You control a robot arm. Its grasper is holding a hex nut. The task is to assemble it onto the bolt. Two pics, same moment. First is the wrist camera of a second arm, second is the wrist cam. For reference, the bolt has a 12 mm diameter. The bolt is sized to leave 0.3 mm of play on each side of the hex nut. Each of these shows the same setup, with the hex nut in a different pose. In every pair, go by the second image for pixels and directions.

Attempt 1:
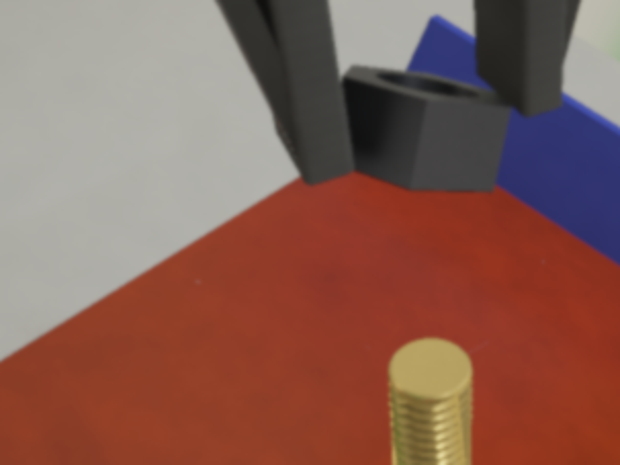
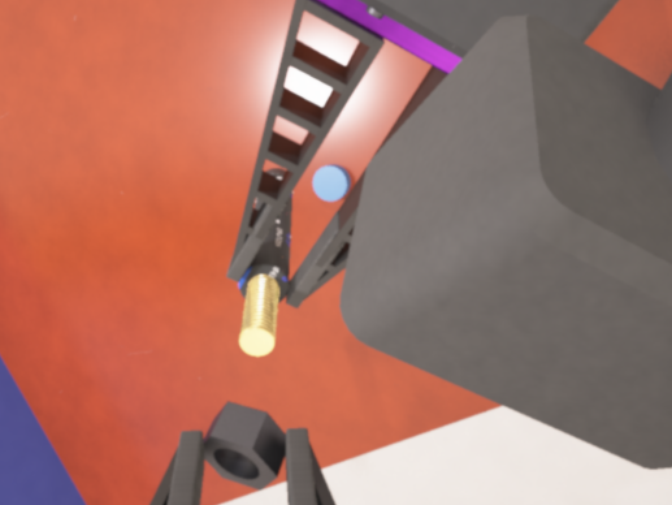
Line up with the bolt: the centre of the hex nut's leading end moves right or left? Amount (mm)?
Left, 1.5 mm

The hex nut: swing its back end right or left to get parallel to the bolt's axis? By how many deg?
Right, 17°

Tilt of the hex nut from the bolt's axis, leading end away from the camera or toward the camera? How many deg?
Toward, 12°
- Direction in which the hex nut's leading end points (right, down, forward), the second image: [0.34, -0.54, 0.77]

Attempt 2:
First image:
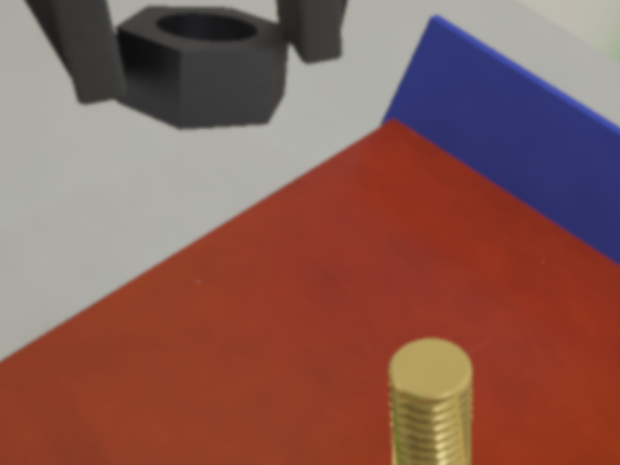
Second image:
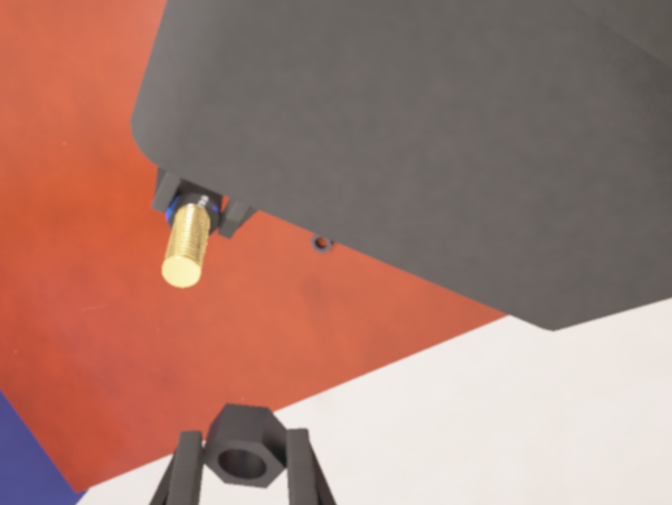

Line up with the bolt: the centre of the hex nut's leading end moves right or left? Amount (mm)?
Left, 23.9 mm

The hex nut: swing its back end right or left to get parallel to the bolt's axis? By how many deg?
Right, 11°

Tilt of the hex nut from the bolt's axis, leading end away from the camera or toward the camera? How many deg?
Toward, 3°
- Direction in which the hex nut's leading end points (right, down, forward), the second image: [0.15, -0.50, 0.85]

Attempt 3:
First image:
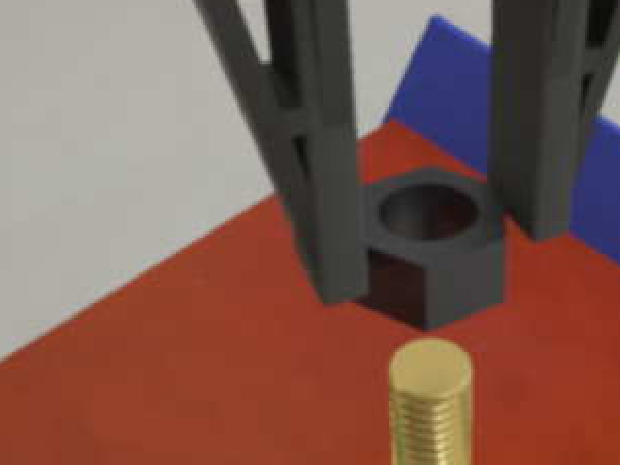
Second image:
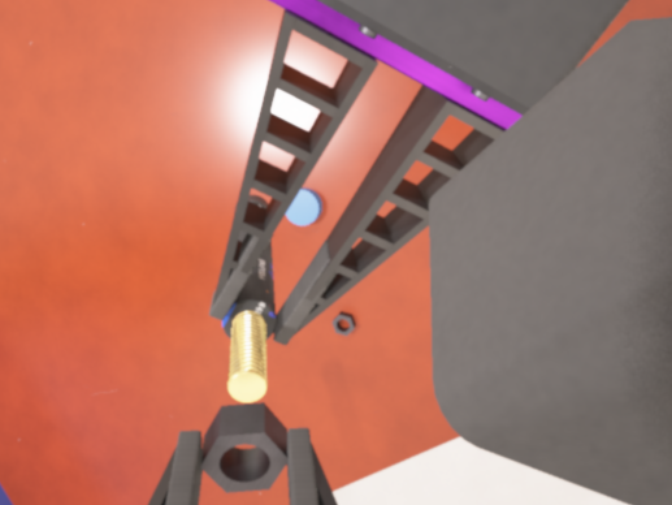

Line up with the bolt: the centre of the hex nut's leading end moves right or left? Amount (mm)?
Right, 0.1 mm

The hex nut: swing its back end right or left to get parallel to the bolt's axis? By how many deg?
0°

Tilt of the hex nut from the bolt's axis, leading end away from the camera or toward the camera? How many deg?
0°
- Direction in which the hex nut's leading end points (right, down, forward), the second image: [-0.05, -0.37, 0.93]

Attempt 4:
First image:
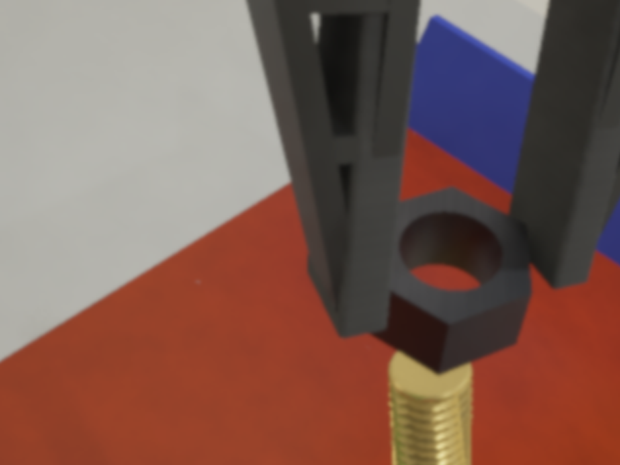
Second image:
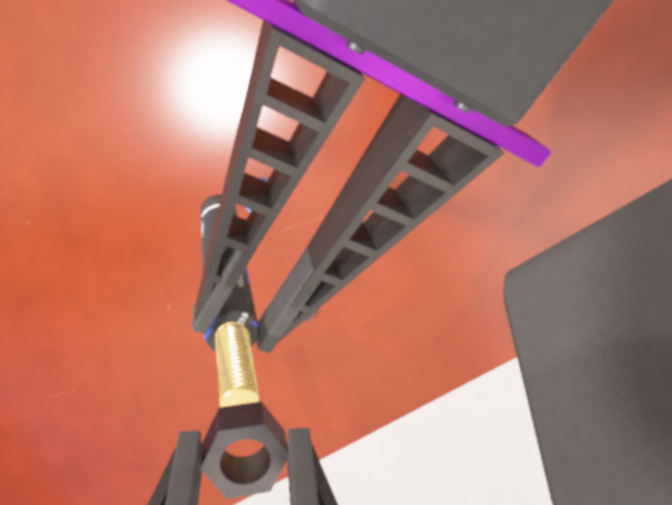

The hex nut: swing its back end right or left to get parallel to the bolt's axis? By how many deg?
Right, 2°

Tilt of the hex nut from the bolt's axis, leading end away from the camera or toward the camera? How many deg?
Away, 13°
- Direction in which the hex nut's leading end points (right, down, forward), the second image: [-0.12, -0.19, 0.97]

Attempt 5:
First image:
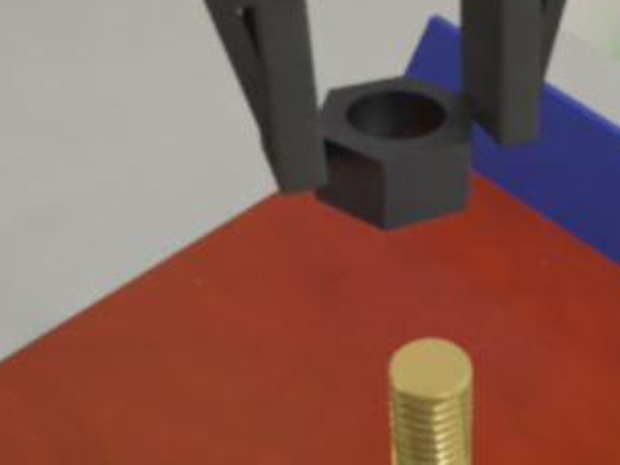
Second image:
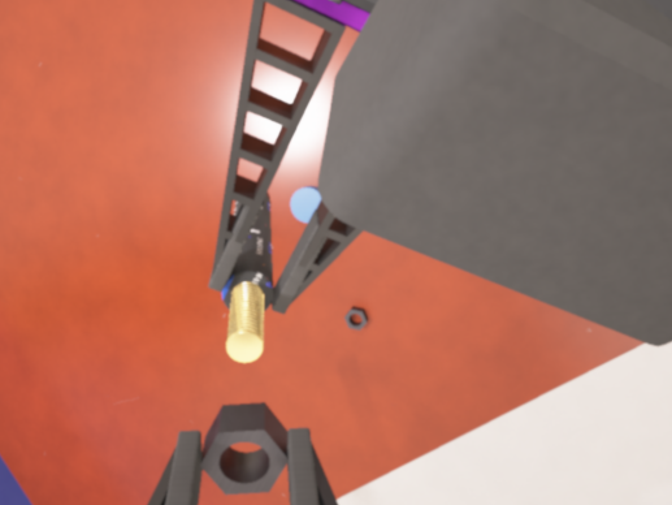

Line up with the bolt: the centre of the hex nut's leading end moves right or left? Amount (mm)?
Left, 1.7 mm

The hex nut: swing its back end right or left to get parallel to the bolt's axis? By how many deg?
Right, 1°

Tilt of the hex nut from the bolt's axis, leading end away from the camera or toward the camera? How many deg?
Away, 3°
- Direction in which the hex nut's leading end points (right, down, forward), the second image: [-0.02, -0.29, 0.96]

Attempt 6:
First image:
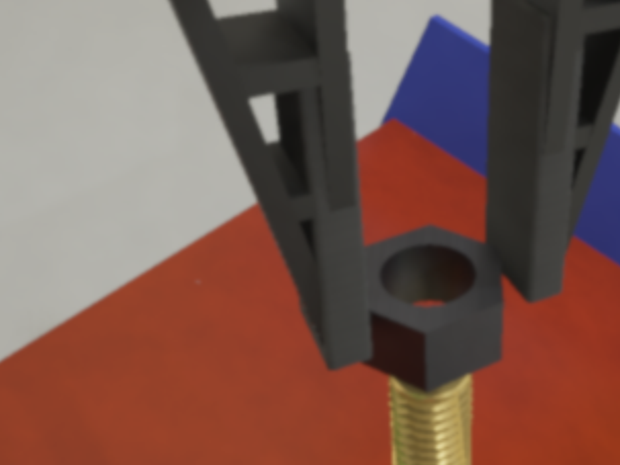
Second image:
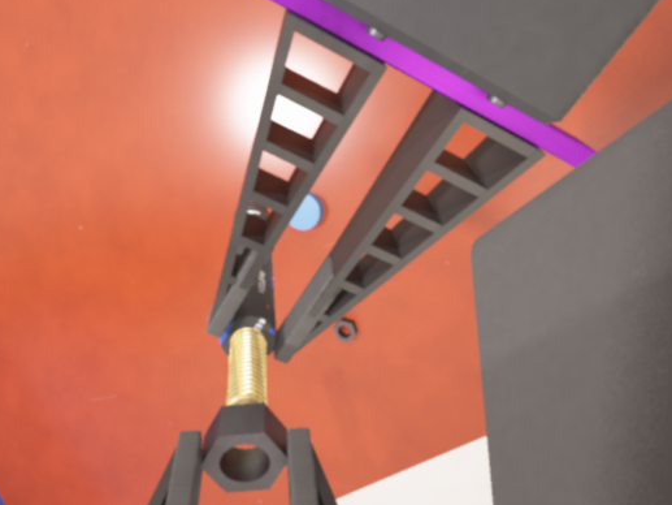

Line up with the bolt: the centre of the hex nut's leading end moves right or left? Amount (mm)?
0.0 mm

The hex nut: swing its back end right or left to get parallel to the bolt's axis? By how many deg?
0°

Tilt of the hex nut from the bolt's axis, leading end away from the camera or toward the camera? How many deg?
0°
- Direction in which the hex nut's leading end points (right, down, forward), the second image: [-0.05, -0.37, 0.93]
